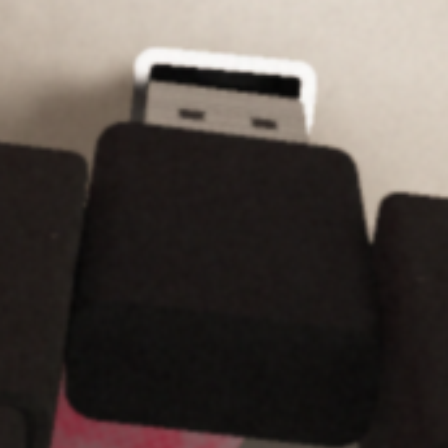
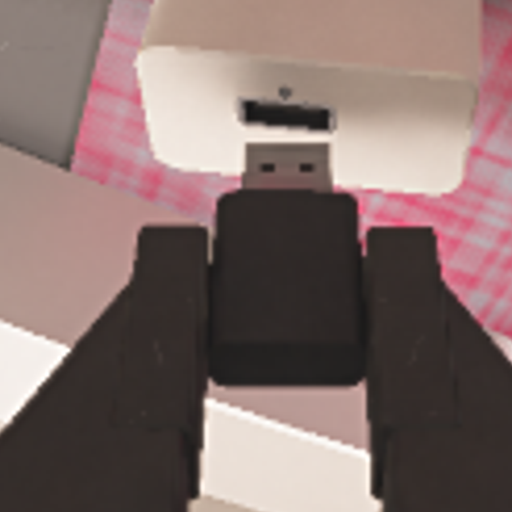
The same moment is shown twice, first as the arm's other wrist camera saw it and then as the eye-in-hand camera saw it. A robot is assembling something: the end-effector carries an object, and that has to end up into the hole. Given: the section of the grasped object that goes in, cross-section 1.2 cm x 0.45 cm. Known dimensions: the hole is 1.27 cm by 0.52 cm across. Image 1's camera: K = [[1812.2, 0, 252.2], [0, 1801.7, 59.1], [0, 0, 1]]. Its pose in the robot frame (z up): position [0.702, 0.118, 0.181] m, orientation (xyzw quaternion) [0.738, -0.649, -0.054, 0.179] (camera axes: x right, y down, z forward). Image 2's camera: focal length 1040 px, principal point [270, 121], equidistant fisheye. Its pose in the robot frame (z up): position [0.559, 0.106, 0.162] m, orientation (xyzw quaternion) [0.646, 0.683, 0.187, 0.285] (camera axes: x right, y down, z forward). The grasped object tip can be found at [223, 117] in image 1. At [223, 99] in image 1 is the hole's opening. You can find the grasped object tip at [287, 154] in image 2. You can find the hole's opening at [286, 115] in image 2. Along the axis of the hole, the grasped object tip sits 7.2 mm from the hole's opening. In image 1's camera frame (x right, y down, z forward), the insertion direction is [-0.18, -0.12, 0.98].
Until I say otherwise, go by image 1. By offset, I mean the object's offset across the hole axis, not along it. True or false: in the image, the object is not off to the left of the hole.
False
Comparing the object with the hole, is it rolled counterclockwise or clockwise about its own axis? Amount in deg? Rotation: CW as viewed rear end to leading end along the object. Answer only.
0.0°
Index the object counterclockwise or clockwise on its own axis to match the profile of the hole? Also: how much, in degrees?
0.0°
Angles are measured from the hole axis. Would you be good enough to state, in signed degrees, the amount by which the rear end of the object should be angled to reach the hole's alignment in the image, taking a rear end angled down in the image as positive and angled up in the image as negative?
-13.9°
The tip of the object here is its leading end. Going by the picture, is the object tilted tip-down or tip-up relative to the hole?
tip-up
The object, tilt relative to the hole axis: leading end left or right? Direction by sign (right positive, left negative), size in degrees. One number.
9.3
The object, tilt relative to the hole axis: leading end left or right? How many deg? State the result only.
right, 9.3°
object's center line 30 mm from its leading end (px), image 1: [223, 308]
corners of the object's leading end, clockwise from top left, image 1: [148, 80], [306, 100], [297, 153], [141, 134]
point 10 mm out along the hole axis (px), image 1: [245, 118]
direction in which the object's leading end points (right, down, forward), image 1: [-0.01, -0.36, 0.93]
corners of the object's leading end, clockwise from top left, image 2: [243, 141], [330, 141], [329, 167], [244, 166]
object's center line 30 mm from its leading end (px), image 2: [286, 314]
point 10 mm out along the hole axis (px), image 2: [276, 172]
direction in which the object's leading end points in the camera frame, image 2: [0.01, -0.60, 0.80]
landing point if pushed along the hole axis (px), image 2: [294, 114]
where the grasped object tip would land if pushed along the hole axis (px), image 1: [208, 103]
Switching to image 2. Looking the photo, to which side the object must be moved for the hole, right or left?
Left
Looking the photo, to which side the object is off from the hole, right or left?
Right
